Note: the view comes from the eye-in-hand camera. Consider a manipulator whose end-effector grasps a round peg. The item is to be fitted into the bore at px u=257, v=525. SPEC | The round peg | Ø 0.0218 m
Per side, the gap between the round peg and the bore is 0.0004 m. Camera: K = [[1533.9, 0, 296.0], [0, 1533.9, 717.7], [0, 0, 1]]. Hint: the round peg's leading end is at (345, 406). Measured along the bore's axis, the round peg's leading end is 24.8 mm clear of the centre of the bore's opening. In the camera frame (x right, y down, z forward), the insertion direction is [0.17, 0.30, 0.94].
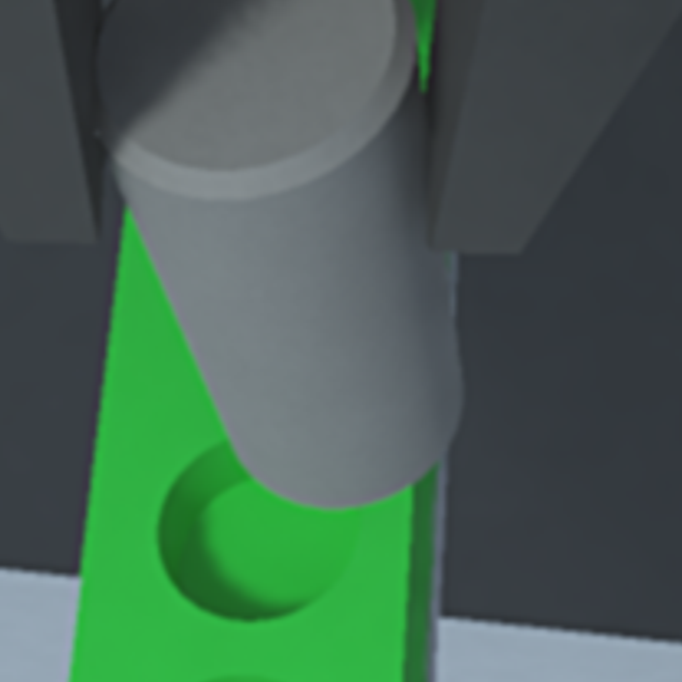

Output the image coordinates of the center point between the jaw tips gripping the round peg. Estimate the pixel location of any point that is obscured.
(265, 165)
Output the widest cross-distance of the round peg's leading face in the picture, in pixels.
211
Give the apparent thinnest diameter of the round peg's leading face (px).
183
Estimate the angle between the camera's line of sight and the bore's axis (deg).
27
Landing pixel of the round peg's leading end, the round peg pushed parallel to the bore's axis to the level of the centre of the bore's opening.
(377, 521)
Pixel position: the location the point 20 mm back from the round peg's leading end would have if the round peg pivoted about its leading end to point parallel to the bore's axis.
(310, 281)
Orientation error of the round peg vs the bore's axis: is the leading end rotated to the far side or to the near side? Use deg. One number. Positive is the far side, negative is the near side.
0
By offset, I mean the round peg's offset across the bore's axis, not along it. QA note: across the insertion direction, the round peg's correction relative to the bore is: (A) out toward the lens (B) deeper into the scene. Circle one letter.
B
